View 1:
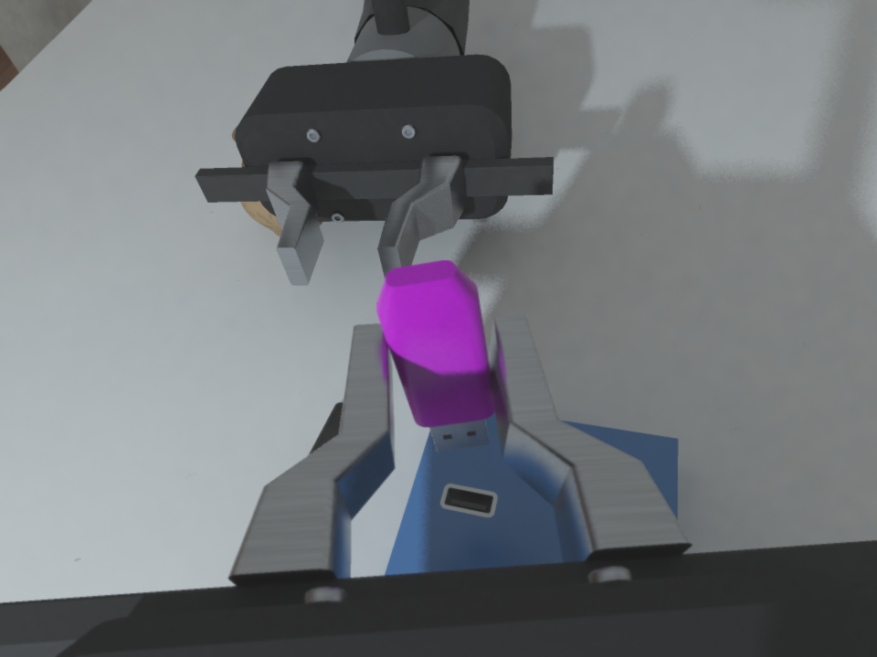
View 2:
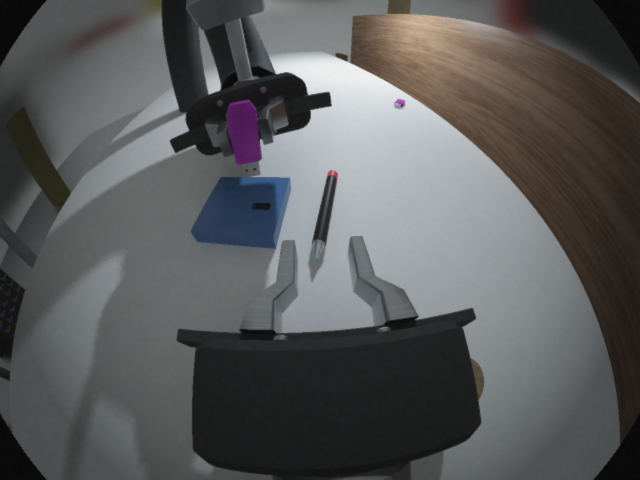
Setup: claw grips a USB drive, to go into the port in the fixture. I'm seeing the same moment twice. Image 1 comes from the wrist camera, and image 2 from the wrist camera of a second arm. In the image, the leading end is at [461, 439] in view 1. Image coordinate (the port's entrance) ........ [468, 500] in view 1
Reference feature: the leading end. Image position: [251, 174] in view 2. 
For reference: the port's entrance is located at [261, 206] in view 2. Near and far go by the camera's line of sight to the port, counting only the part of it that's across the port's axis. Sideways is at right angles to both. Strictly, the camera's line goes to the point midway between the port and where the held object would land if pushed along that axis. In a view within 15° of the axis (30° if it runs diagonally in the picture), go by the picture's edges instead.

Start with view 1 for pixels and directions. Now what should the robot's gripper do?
Roll the USB drive 19° clockwise, as seen from its back end. Shift the USB drive 1 mm to the left. Then guide it straight in.
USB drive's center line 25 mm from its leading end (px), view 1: [445, 373]
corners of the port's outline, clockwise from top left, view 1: [448, 487], [493, 496], [489, 513], [443, 504]
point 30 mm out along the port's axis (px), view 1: [457, 443]
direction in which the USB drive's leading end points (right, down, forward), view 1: [0.17, 0.66, 0.73]
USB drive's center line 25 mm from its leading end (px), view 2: [246, 143]
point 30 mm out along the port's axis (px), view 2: [253, 175]
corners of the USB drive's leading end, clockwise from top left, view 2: [243, 174], [260, 171], [260, 175], [243, 178]
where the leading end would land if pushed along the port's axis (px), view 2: [259, 206]
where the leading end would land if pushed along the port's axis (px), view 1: [473, 499]
